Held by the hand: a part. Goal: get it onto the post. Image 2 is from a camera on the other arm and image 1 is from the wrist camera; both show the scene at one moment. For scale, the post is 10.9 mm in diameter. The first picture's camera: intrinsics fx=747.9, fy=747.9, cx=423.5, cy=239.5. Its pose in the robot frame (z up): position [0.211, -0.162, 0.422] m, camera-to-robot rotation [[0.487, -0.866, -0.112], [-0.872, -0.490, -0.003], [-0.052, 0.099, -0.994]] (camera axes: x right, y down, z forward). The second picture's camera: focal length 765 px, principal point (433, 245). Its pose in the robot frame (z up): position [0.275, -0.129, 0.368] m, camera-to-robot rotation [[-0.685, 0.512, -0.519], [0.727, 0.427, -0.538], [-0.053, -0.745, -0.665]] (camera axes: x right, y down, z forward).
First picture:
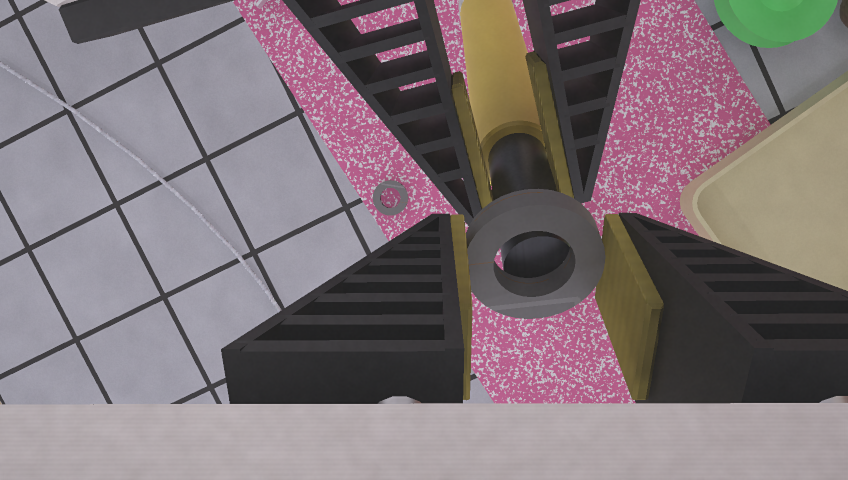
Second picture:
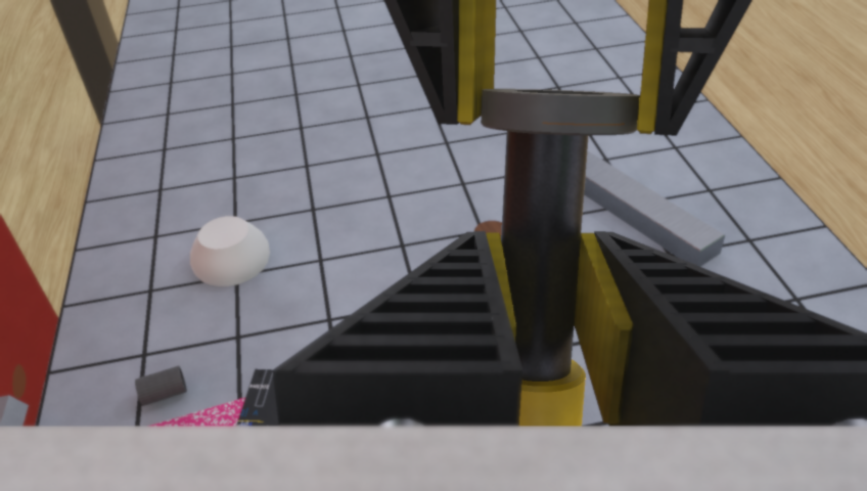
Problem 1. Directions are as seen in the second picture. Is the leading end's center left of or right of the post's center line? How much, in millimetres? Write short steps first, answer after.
Leading end at (557, 128), post at (547, 129)
Gap along the axis ≈ 0.5 mm
Pushed straight on, it lands at (557, 132)
Its miss has a component of 9.9 px right
Scale that way ≈ 7.73 px/mm
Offset = 9.9 / 7.73 = 1.3 mm
Answer: right, 1.3 mm

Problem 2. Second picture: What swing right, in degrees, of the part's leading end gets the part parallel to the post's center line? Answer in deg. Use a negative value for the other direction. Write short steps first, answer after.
Leading end at (557, 128)
10 mm back along its center line: (562, 47)
If it were straight, that would be at (562, 47)
The difference has a component of 0.0 px left
At about 8.11 px/mm, that's 0.0 / 8.11 = 0.0 mm
Its back end leans asin(0.0 / 10) = 0° that way
Answer: 0

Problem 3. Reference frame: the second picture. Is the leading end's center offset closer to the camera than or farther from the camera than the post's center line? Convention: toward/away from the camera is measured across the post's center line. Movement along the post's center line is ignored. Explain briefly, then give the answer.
The second picture: leading end at (557, 128), post at (547, 129)
The first picture: leading end at (530, 246), post at (539, 266)
Let g be the gap along the axis, d the offset away from the second picture's camera, and s the offset to the right in the second picture
s ≈ 1.3 mm
In the second picture it looks 0.2 mm out along the axis: 1.0 g + 0.08 d = 0.2
In the first picture it looks -3.1 mm out along the axis: 0.6 g + 0.79 d - 0.11 s = -3.1
Solving: g = 0.5 mm, d = -4.1 mm
Answer: closer
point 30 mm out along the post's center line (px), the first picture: (571, 420)
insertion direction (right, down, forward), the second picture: [-0.03, 0.97, 0.23]
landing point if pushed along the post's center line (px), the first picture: (530, 244)
